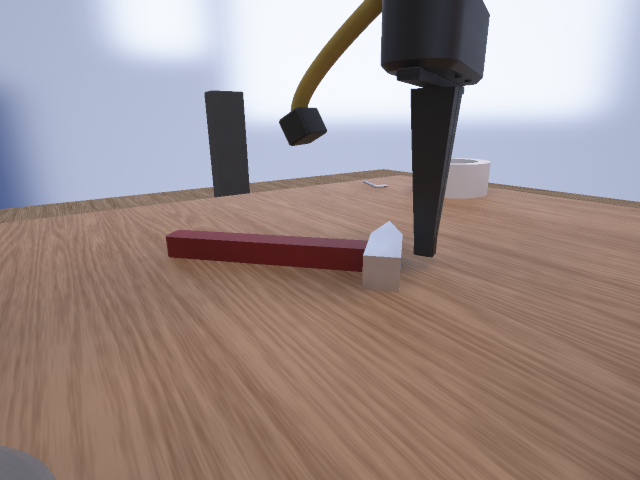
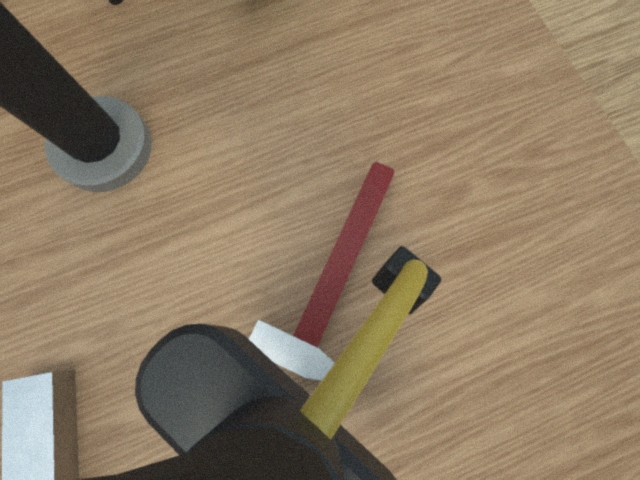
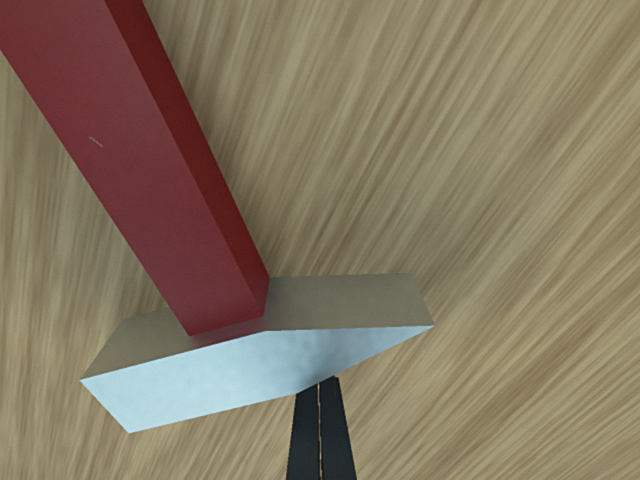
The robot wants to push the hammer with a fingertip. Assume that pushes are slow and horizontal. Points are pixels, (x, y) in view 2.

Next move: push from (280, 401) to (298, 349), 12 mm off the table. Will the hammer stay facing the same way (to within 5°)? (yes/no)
yes
